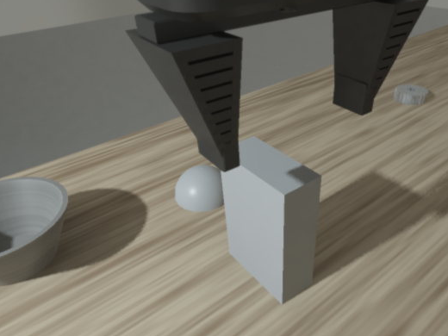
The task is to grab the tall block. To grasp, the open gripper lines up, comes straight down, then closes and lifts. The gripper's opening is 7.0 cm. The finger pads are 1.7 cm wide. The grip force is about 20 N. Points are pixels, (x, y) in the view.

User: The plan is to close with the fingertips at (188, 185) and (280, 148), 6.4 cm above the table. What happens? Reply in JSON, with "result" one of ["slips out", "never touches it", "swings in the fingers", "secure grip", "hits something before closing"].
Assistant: {"result": "secure grip"}
